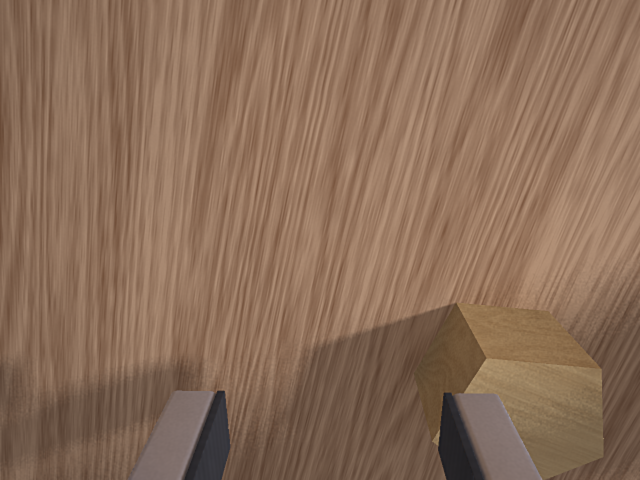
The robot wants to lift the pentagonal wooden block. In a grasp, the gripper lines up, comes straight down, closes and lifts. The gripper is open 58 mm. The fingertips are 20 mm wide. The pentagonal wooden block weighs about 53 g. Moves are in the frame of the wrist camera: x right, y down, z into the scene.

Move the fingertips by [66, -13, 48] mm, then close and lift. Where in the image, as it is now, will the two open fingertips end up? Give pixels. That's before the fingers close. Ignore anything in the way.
[426, 334] and [580, 334]

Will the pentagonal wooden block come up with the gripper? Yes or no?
Yes

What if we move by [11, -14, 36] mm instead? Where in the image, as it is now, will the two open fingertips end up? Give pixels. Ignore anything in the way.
[279, 340] and [443, 341]

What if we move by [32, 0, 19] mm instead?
[342, 395] and [528, 397]

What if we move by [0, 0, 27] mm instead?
[244, 386] and [418, 388]

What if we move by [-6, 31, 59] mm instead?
[243, 437] and [387, 438]

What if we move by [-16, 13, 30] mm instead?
[199, 420] and [369, 422]
